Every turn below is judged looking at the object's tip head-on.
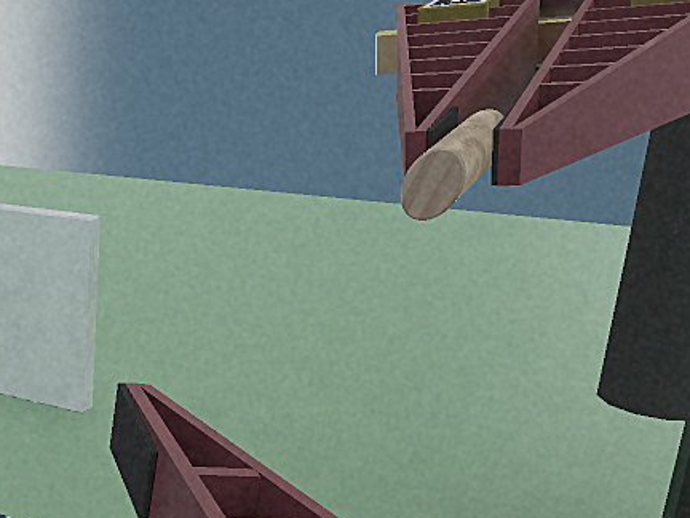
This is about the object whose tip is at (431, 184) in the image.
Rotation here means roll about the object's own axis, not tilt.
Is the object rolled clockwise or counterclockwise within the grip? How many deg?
Clockwise, 27°

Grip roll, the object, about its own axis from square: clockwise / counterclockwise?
Clockwise
